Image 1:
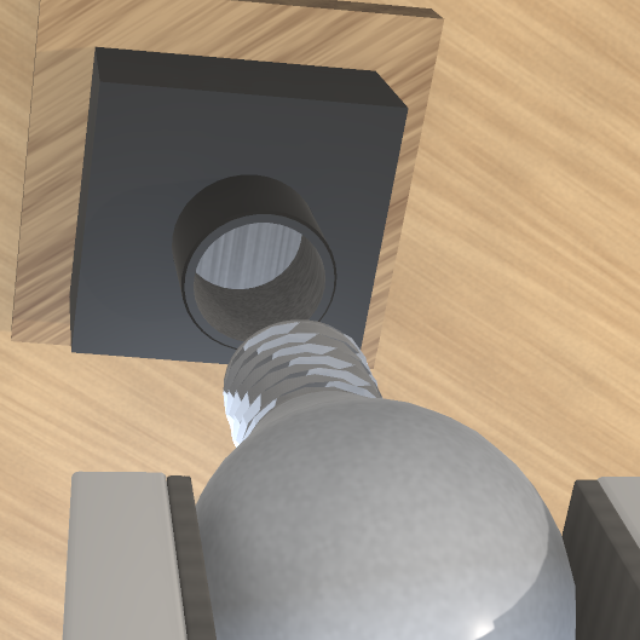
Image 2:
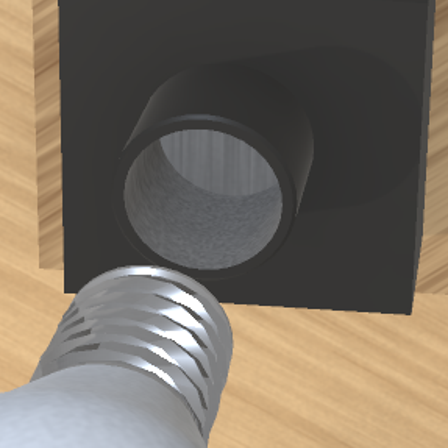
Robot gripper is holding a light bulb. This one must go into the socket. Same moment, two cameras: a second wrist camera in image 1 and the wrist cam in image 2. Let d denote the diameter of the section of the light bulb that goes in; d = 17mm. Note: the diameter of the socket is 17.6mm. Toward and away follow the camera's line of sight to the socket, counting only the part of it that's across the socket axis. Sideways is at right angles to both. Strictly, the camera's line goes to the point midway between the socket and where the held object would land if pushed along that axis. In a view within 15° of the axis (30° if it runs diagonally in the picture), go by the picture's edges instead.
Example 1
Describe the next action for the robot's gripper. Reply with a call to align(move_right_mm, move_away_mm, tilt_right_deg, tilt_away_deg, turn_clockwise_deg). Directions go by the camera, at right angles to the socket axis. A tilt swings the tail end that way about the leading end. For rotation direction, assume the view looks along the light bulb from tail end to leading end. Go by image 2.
align(-0.1, 0.0, 0, 0, 0)
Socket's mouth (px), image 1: [259, 283]
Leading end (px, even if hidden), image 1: [294, 381]
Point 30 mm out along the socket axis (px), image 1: [300, 396]
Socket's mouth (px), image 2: [203, 200]
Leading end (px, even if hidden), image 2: [149, 336]
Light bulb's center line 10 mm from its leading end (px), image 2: [124, 399]
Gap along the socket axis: 26.6 mm
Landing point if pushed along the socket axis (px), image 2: [204, 200]
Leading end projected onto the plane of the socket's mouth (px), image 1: [258, 283]
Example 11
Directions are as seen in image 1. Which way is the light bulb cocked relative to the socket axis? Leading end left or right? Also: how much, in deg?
0.1° left
